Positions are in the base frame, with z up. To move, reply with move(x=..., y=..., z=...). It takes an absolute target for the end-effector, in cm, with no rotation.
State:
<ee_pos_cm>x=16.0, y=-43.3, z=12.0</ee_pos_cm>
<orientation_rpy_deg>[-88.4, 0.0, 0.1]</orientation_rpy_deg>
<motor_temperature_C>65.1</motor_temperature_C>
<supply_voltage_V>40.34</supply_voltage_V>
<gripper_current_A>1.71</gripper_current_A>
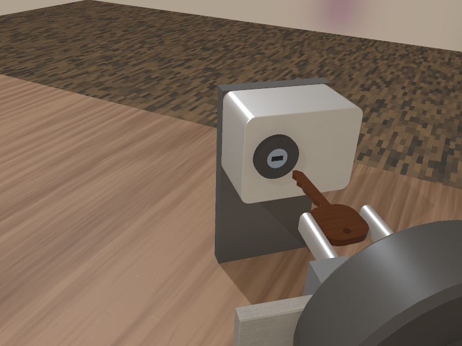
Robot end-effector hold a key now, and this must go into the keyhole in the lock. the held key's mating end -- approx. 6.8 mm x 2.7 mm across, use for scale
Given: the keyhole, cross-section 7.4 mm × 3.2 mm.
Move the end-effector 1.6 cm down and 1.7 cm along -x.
move(x=14.3, y=-43.3, z=10.4)
